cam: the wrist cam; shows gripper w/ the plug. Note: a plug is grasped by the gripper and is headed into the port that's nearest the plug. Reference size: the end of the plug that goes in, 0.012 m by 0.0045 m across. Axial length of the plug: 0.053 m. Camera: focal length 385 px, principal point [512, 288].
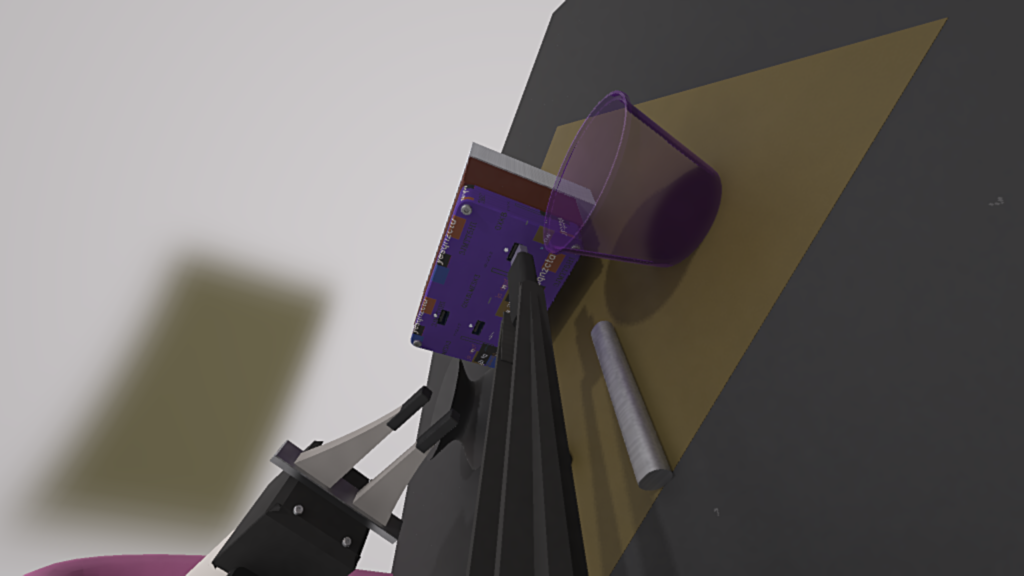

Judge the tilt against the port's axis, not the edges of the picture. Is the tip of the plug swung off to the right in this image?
No.
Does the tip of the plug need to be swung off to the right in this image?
Yes.
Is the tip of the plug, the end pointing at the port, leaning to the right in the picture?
No
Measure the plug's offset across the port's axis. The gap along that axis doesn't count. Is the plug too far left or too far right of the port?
right
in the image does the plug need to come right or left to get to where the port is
left
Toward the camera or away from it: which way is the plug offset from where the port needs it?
Toward
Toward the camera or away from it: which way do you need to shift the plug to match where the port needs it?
Away
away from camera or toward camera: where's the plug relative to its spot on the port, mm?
toward camera, 5.9 mm
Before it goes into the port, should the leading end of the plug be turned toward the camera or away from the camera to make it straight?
toward
